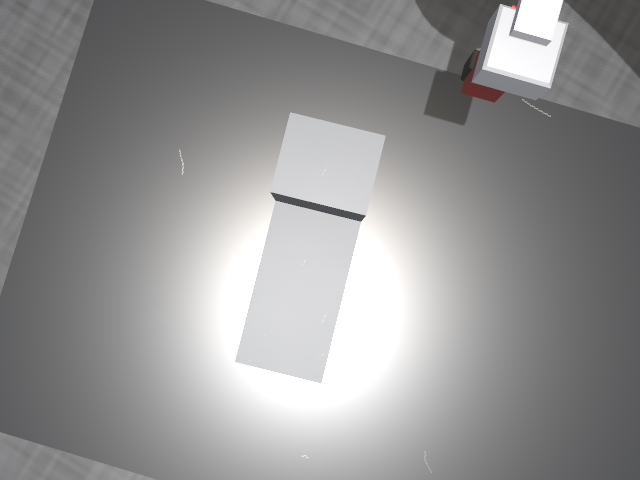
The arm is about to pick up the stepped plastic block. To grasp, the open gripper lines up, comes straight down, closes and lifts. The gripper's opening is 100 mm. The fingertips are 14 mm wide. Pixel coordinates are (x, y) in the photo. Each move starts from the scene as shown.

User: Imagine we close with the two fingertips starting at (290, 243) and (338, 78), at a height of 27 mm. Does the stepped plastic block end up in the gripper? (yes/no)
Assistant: yes

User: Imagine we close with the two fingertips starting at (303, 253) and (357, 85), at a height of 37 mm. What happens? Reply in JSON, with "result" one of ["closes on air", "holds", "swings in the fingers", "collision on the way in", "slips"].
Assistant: {"result": "holds"}

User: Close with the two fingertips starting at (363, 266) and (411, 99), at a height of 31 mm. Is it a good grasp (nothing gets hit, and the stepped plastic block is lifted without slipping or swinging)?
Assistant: No.
